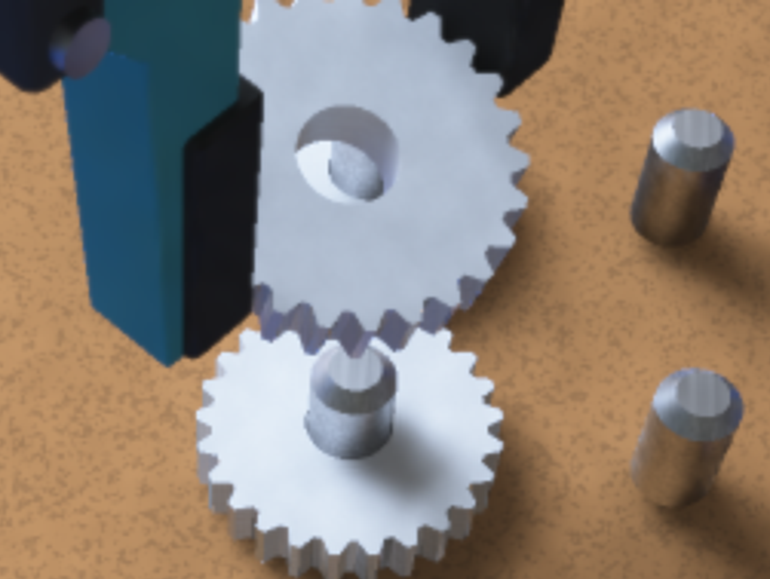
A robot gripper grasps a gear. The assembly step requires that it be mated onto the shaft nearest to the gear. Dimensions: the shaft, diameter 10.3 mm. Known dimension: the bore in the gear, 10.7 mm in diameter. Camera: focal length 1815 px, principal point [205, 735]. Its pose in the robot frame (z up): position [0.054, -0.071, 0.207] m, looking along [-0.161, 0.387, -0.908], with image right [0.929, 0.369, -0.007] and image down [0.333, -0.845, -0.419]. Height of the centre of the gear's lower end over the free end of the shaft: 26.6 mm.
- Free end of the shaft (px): [355, 368]
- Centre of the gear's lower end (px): [333, 188]
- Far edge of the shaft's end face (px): [357, 346]
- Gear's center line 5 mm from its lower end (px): [344, 164]
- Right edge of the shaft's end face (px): [382, 370]
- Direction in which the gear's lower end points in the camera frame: [-0.14, 0.18, 0.97]
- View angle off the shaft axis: 36°
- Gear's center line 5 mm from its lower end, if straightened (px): [336, 154]
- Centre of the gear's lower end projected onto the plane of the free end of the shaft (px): [320, 345]
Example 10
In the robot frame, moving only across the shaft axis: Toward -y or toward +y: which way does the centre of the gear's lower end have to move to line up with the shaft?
-y
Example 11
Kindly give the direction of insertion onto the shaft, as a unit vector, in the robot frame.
[0.00, 0.00, -1.00]
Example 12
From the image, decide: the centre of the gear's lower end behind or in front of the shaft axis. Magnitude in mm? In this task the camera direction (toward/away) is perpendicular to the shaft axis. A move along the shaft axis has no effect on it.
Behind, 2.9 mm
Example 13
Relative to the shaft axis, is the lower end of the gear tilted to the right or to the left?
Left
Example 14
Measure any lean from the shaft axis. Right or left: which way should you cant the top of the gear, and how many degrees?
Left, 10 degrees
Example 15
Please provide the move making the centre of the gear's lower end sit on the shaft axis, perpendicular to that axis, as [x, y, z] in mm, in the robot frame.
[4.9, -1.6, 0.0]
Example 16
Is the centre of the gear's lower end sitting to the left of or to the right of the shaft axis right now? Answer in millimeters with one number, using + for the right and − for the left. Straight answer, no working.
-4.3
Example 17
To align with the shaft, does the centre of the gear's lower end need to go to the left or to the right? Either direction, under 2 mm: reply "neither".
Right
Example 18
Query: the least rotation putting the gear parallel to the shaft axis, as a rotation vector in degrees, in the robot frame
[-10, -13, 0]
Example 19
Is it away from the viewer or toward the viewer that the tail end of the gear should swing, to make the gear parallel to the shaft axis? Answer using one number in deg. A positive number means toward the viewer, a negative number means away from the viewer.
-13
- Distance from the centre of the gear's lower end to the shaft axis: 5.1 mm
